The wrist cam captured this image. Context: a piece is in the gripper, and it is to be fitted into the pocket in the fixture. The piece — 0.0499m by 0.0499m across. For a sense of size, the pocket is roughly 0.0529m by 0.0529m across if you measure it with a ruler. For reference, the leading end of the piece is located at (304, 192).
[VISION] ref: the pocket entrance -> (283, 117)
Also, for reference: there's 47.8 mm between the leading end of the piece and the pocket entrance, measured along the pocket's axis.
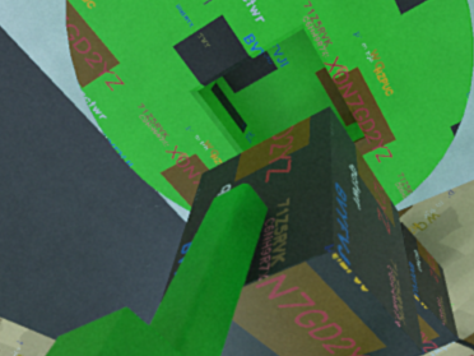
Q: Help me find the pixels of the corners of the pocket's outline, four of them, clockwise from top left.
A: (195, 92), (303, 29), (365, 139), (267, 186)
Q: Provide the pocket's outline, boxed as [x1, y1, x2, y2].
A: [195, 29, 365, 186]
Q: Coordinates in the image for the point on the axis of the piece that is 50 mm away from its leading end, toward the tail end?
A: (299, 311)
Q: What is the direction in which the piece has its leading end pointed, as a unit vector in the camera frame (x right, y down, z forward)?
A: [-0.03, -0.68, 0.73]
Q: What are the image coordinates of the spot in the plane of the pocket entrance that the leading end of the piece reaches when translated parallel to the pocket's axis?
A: (314, 131)
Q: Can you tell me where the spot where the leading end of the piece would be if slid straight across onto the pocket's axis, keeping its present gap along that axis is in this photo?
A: (265, 175)
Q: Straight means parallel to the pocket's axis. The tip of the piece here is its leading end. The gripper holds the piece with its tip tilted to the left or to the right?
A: The tip is tilted to the left.
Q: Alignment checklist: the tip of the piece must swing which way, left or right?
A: right
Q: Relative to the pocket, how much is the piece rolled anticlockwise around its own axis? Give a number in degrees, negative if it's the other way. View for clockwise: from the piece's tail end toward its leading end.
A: +0.6
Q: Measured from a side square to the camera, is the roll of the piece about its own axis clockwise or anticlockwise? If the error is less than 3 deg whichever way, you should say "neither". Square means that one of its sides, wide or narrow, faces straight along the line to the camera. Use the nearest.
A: anticlockwise
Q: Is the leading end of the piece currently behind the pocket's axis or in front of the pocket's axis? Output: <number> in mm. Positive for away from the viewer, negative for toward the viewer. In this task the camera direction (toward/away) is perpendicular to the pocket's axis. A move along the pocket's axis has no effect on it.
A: +3.1
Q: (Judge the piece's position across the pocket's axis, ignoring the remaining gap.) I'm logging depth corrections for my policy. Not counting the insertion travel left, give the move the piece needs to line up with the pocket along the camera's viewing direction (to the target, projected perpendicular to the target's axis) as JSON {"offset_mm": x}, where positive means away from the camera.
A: {"offset_mm": -3.1}
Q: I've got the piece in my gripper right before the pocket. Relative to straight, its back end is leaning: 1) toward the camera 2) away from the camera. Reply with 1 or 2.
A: 2
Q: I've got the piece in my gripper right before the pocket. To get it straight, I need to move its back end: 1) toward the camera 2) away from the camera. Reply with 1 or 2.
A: 1
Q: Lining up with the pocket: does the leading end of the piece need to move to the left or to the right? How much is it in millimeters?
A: left, 14.5 mm
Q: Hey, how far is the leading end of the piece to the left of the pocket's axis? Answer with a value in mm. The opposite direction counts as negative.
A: -14.5
